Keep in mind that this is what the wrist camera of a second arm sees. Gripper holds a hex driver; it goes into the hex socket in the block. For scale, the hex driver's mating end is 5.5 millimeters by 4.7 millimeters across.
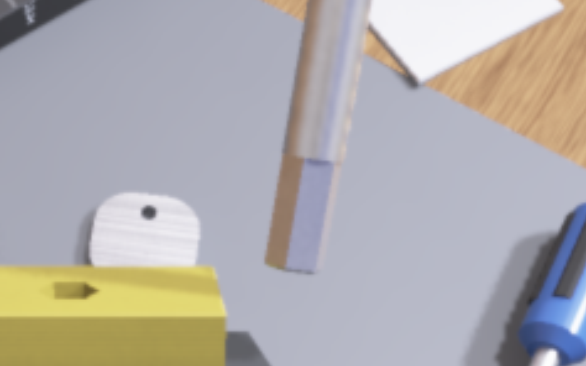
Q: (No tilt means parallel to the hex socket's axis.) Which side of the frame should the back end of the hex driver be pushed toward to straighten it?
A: Left

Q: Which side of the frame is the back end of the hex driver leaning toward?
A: Right

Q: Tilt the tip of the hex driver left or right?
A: Right

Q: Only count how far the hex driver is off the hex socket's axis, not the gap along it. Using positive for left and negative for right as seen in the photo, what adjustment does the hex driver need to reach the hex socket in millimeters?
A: +20.2 mm

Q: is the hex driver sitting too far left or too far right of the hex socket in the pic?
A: too far right

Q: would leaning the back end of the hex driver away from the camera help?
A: no
